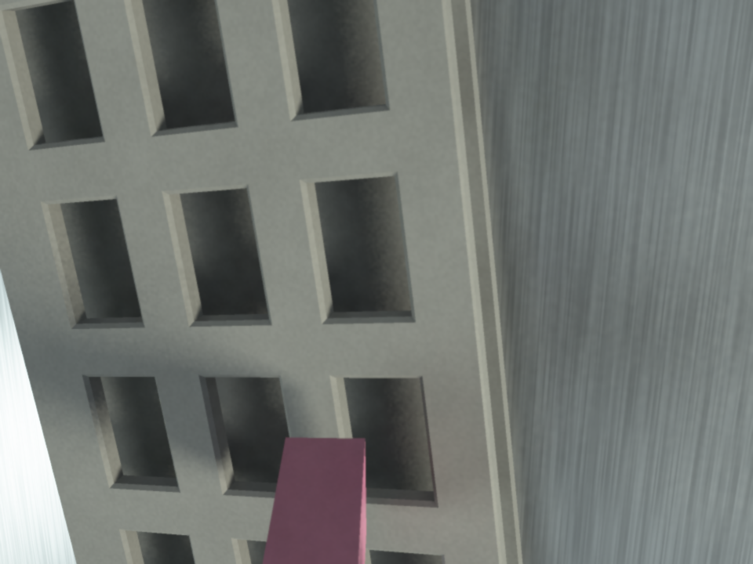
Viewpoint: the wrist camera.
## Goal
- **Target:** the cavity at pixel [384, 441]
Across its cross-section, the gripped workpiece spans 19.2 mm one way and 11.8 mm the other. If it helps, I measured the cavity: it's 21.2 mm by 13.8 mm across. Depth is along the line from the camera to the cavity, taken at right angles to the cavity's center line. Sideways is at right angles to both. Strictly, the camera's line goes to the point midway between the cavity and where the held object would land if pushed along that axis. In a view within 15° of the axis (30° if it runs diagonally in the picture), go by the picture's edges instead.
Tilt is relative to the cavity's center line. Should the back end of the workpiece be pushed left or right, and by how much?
Left, 20.2°
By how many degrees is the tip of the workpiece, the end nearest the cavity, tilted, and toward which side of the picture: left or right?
20.2° to the left
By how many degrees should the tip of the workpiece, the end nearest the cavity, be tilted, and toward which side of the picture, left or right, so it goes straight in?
20.2° to the right
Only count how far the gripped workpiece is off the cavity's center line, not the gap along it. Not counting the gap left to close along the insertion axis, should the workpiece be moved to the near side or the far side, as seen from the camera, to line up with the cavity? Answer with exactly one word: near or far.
near
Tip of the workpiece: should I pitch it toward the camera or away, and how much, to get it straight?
Away, 2.4°
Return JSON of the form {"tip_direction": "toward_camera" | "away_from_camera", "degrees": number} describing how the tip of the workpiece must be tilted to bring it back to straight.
{"tip_direction": "away_from_camera", "degrees": 2.4}
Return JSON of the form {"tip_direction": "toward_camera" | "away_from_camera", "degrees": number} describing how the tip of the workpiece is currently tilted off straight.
{"tip_direction": "toward_camera", "degrees": 2.4}
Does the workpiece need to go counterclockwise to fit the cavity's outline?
Yes
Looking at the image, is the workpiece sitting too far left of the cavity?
Yes
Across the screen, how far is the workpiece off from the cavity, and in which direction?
3.7 mm to the left
